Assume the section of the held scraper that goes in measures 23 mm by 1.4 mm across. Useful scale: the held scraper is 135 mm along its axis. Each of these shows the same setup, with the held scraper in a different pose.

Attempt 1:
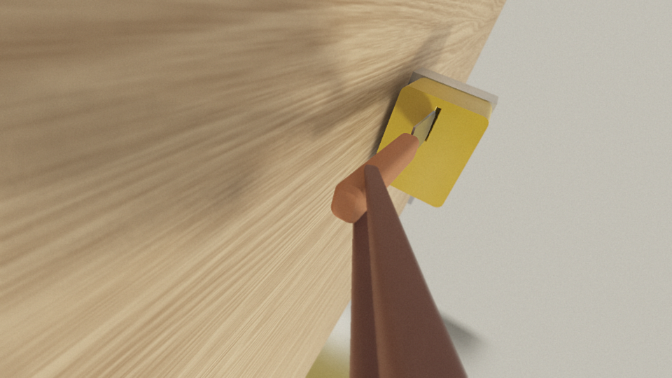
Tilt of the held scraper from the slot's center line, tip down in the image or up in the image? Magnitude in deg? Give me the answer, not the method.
1° down

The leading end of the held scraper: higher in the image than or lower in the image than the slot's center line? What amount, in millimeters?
0 mm

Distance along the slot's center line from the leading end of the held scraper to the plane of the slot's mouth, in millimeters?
0 mm

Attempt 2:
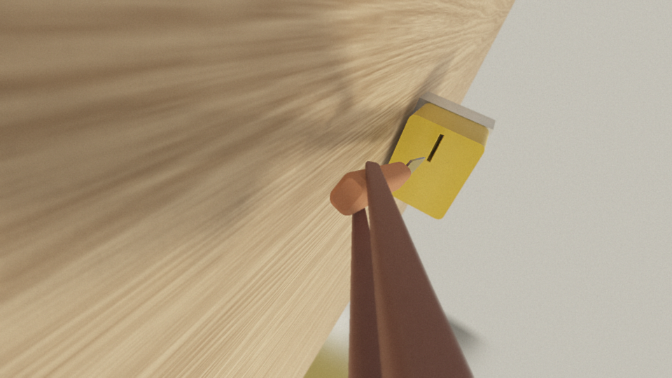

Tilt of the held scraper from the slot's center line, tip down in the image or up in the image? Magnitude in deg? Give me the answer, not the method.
17° down

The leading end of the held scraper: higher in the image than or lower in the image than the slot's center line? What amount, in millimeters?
7 mm lower

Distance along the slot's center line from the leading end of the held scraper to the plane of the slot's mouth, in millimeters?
32 mm

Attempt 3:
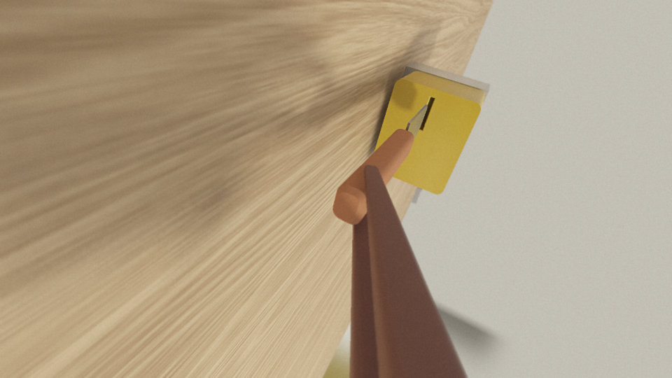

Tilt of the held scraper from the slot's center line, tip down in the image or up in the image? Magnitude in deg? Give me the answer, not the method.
0°

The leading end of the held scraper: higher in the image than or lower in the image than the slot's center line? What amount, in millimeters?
0 mm

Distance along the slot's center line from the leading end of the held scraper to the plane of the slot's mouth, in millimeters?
11 mm

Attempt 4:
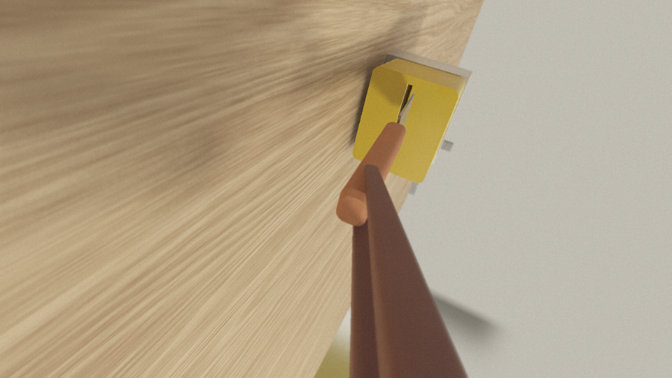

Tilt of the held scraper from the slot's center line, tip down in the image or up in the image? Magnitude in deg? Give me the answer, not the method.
2° up

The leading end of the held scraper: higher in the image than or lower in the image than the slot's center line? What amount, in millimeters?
1 mm lower

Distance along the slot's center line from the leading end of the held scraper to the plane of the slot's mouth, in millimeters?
7 mm

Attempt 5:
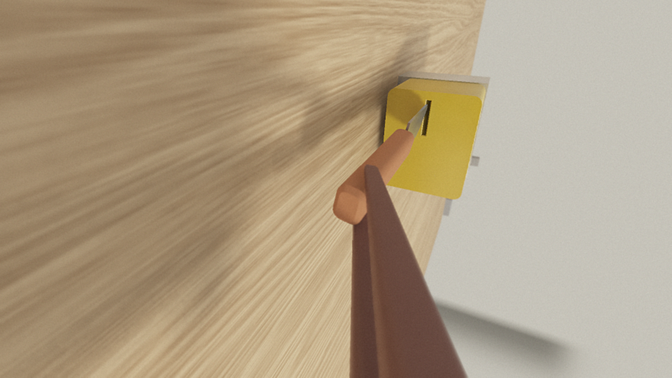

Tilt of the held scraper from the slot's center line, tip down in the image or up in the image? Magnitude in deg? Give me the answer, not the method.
0°

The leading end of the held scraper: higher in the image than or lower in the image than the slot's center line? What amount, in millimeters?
0 mm

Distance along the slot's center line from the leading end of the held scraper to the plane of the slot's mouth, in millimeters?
0 mm

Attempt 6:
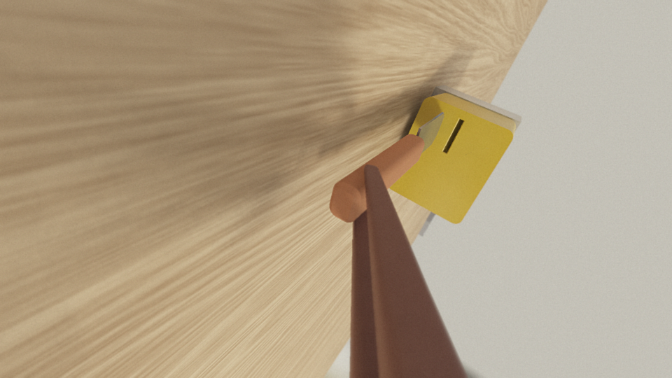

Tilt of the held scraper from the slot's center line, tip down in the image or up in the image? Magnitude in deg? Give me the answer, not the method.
4° up

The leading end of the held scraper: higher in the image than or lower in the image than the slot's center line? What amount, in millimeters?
6 mm higher

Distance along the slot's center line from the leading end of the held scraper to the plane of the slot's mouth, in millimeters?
Unclear when looking along the axis: probably 0 to 4 mm. A side view would settle it.

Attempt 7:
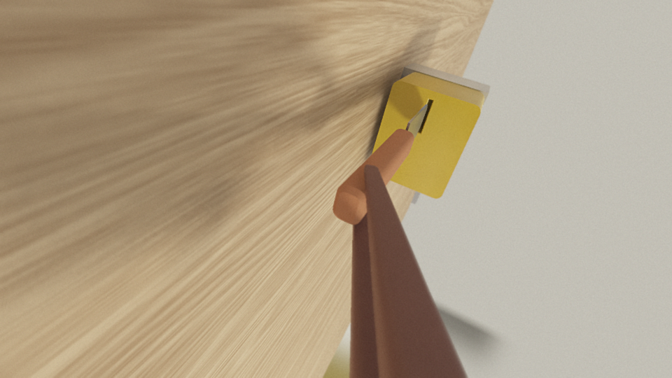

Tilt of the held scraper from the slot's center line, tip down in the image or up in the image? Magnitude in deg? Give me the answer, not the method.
0°

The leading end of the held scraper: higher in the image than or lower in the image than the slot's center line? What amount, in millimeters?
0 mm

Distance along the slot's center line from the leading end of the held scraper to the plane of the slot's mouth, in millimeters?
4 mm

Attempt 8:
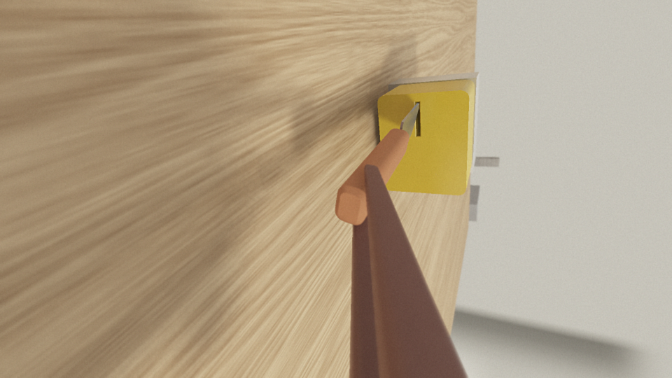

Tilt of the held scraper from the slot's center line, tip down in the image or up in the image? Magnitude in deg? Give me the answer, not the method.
0°

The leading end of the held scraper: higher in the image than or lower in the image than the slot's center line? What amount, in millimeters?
2 mm higher

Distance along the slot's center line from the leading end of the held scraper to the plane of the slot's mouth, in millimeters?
2 mm
